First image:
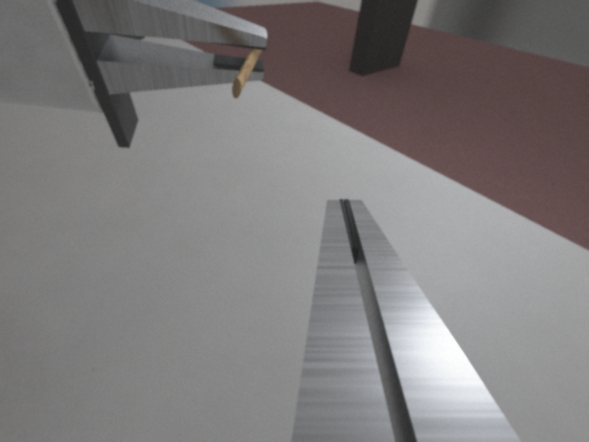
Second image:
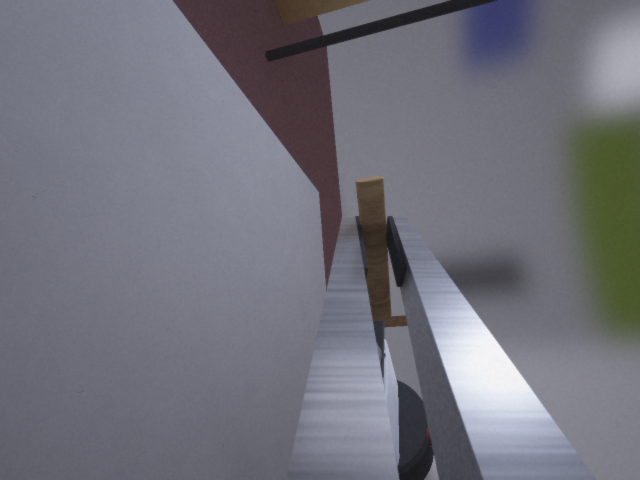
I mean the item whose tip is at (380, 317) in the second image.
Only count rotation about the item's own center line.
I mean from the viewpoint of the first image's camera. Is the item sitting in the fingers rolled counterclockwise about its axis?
No
